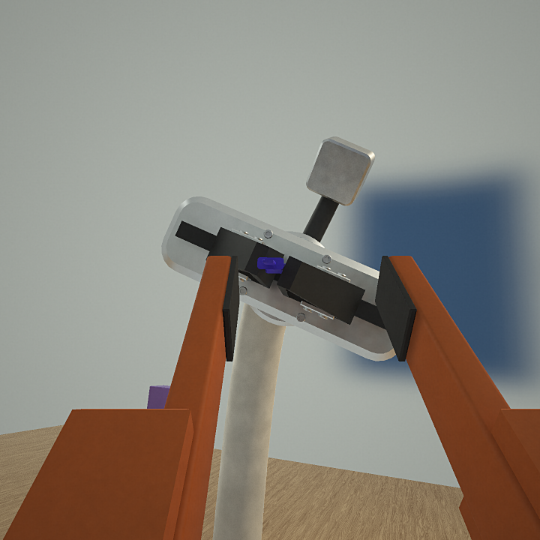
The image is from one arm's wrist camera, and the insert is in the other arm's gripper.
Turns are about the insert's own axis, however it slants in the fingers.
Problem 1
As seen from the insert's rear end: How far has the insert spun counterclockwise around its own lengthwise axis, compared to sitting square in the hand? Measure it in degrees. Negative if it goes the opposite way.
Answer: -22

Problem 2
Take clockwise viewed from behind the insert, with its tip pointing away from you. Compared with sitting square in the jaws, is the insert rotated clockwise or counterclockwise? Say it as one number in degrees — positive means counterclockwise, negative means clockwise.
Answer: -22

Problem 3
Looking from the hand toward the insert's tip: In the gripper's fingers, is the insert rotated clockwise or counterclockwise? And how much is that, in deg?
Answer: Clockwise, 22°

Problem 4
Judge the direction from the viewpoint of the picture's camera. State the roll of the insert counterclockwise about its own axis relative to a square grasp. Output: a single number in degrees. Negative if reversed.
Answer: +22
